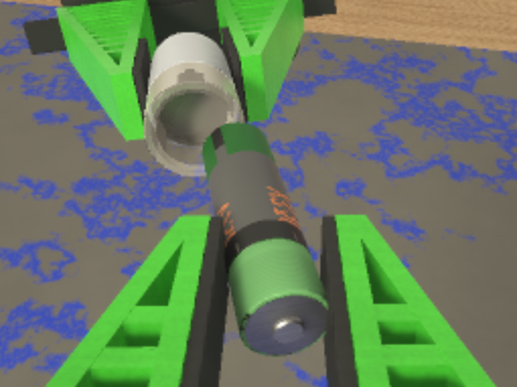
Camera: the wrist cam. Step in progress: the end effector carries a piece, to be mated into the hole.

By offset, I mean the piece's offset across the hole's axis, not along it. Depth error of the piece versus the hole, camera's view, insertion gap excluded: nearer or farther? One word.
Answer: farther

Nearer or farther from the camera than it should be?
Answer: farther

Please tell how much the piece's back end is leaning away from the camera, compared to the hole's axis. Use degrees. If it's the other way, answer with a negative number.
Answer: +10

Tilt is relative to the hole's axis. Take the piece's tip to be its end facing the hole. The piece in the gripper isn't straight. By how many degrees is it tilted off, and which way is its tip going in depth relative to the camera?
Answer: 10°, tip toward the camera

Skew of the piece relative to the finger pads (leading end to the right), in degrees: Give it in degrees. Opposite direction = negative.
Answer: -12

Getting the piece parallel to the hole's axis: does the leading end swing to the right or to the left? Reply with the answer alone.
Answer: right

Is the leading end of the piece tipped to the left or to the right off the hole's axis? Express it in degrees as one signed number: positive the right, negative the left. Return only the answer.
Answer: -2

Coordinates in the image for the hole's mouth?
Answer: x=195, y=131

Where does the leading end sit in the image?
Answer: x=235, y=151

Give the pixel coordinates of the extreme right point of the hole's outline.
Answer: x=233, y=125

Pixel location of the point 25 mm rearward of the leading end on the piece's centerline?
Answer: x=256, y=223

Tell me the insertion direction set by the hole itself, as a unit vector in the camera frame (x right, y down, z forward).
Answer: [-0.16, -0.49, 0.86]

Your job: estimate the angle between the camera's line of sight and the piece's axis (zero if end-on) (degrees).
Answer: 33°

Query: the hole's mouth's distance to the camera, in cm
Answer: 12.9 cm

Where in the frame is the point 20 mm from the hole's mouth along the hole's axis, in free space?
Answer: x=199, y=169

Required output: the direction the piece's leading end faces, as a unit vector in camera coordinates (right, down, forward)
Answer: [-0.22, -0.62, 0.75]

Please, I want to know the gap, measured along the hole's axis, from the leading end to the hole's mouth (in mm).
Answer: 3 mm

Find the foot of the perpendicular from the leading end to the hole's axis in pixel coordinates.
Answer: x=196, y=137

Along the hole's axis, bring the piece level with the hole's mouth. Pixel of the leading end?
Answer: x=234, y=145
